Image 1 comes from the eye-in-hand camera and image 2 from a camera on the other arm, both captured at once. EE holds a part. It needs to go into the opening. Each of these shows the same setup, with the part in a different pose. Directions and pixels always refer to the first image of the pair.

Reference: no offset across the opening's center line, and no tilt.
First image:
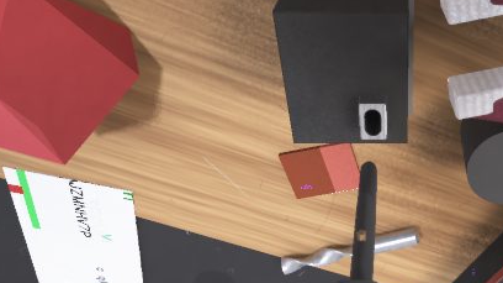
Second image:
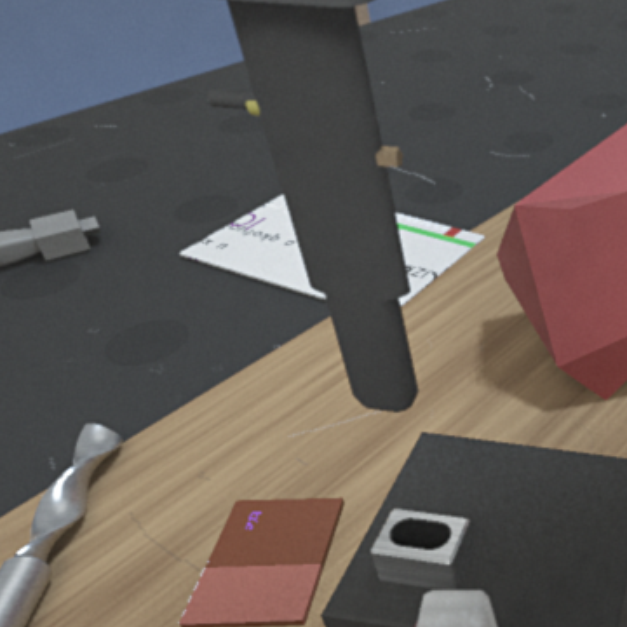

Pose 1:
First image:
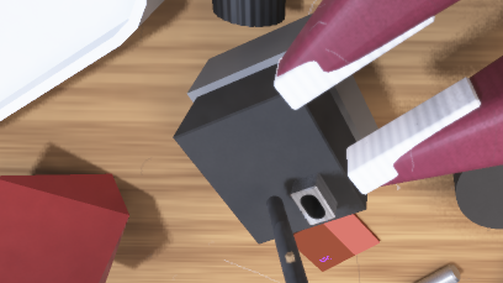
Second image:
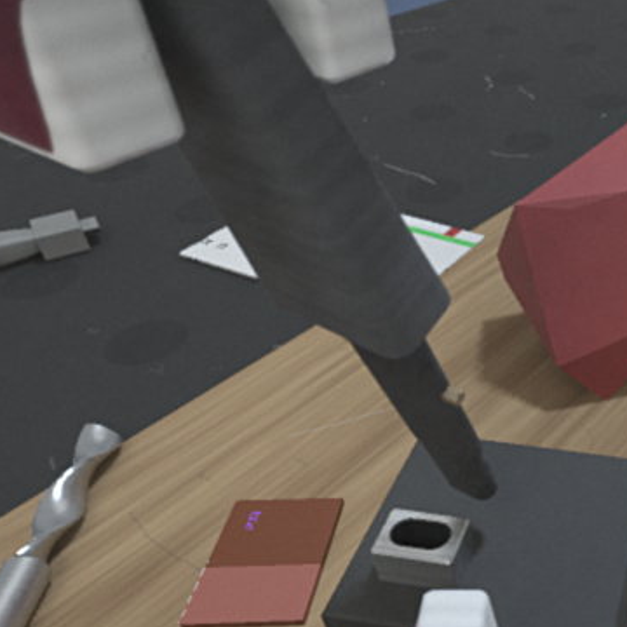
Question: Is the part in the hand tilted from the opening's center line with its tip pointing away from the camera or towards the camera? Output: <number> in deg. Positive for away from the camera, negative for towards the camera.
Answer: 12.4
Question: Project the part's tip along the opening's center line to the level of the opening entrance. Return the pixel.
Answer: (276, 200)
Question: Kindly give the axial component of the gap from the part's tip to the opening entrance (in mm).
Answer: 2.3 mm

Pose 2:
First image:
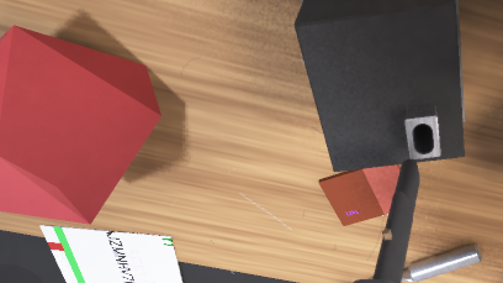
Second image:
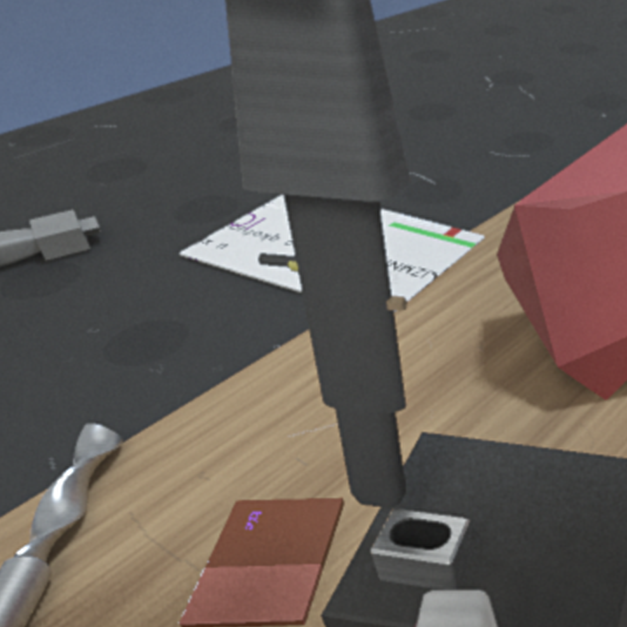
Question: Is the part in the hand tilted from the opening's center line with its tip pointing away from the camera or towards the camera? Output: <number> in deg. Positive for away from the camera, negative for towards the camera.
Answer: -0.5
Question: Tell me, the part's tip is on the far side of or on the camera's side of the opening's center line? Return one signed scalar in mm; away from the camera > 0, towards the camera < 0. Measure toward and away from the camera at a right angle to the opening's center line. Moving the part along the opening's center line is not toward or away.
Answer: 7.8
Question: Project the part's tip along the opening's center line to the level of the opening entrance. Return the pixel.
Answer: (411, 165)
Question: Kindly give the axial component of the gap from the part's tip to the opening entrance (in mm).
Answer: 1.5 mm

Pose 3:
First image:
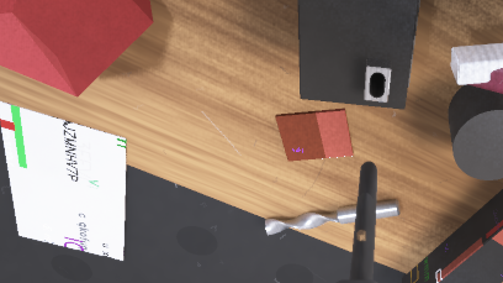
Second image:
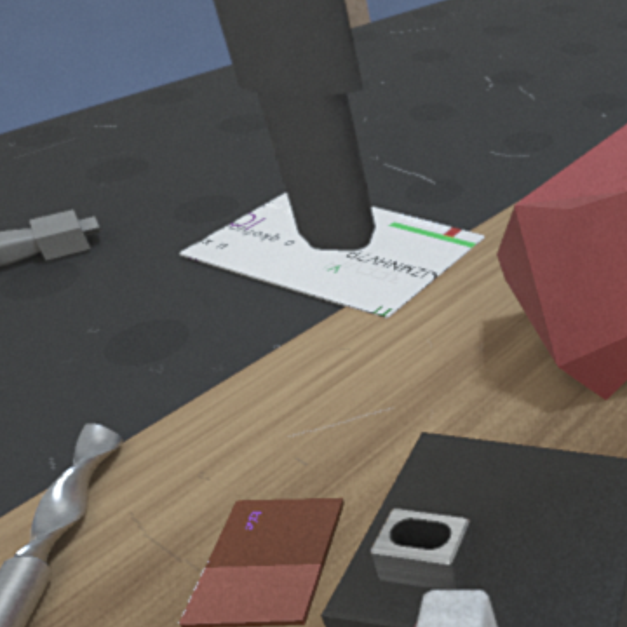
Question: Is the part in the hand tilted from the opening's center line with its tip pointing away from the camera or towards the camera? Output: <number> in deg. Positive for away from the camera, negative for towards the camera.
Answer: 0.0
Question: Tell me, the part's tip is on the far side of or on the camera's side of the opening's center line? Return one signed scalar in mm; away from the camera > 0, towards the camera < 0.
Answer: 1.3
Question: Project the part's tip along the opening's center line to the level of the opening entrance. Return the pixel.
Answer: (375, 89)
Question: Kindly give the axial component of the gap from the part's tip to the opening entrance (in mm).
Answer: 47.0 mm

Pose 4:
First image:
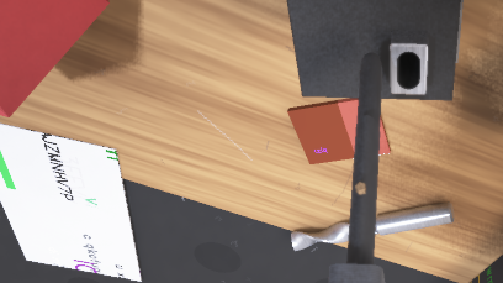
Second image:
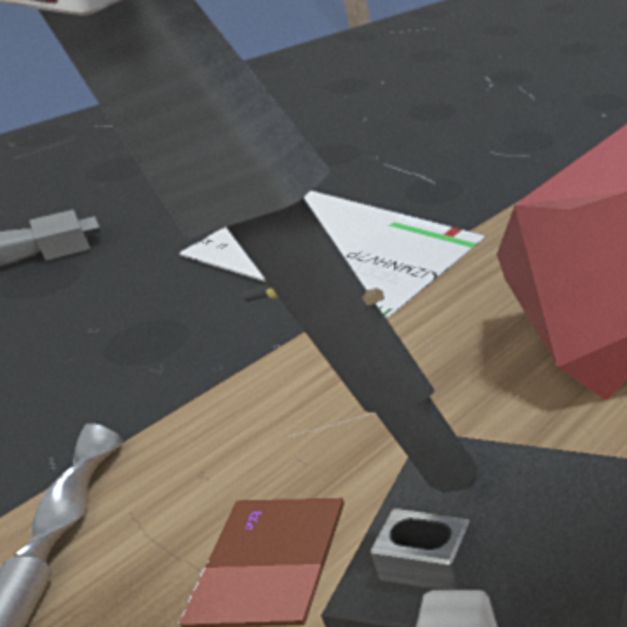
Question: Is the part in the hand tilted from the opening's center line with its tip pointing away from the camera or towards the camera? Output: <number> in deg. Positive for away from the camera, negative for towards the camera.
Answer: -21.5
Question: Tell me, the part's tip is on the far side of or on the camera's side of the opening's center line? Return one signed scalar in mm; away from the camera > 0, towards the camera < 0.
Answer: -2.3
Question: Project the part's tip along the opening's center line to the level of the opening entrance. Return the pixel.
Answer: (373, 55)
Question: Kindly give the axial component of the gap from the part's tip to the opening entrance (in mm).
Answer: 3.1 mm
